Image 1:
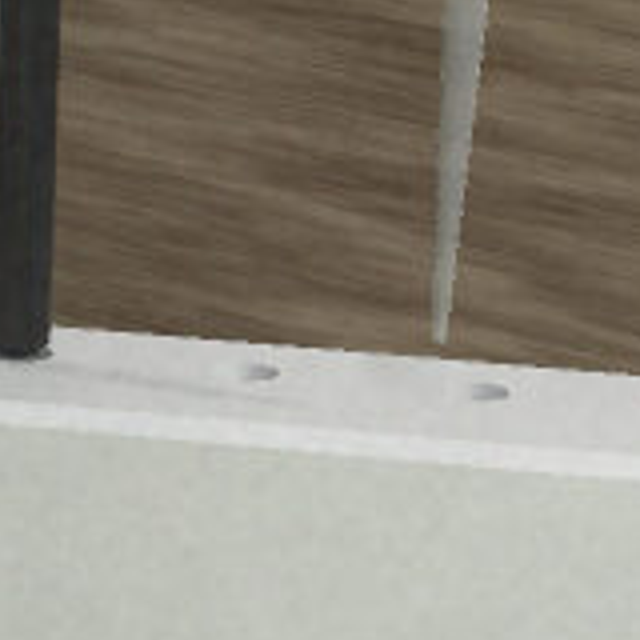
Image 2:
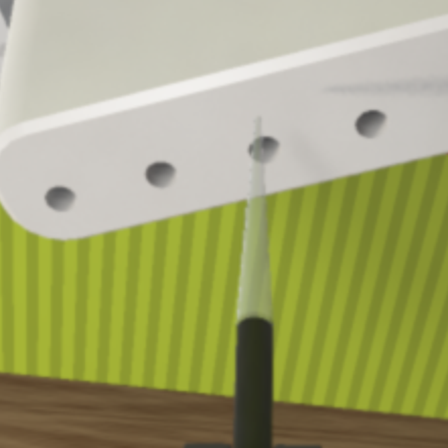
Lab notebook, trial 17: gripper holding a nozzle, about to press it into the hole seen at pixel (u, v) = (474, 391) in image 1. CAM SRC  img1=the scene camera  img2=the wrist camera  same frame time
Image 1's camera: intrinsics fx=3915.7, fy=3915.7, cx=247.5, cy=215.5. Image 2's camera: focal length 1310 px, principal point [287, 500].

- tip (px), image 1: [438, 340]
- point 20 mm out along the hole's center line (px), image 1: [487, 162]
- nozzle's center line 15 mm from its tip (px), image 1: [452, 161]
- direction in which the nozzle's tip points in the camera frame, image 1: [-0.07, 0.97, 0.23]
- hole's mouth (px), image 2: [265, 150]
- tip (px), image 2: [258, 118]
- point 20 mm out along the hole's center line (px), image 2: [267, 222]
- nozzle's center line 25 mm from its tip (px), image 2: [256, 215]
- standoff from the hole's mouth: 7 mm
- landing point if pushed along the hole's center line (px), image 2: [257, 92]
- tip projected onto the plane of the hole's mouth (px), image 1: [433, 427]

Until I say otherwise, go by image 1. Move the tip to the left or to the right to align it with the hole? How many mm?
3 mm right

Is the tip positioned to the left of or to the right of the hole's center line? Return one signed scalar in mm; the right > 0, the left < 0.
-3

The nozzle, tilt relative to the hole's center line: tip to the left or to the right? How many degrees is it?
1° left

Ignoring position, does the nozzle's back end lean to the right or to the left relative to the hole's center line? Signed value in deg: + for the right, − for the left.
+1

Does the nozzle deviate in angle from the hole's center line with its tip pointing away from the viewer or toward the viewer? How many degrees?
0°

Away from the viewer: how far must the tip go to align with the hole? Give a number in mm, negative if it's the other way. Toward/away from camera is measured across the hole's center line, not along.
+12
